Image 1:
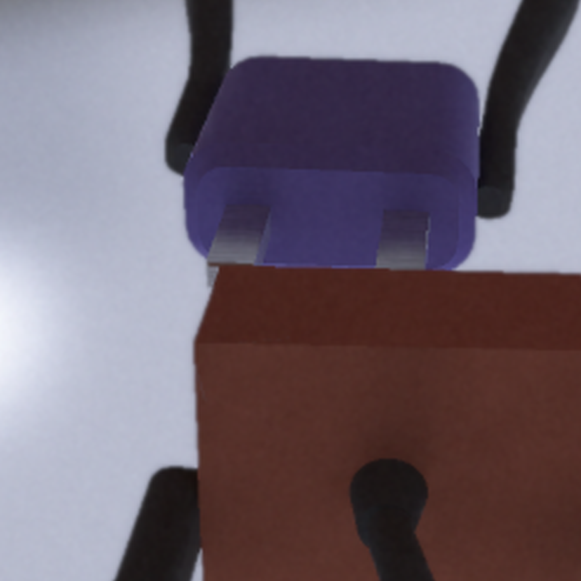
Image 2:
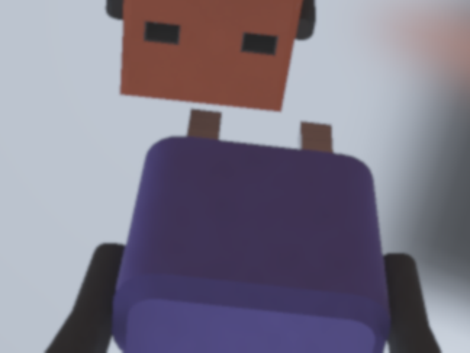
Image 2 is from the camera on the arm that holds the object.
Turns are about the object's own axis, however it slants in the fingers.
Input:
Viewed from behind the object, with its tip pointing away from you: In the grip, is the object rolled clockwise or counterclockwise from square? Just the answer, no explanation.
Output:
clockwise

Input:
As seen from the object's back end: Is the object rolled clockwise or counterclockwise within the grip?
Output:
clockwise

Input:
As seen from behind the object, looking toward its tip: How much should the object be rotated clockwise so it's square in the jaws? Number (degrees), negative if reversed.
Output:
-6.4
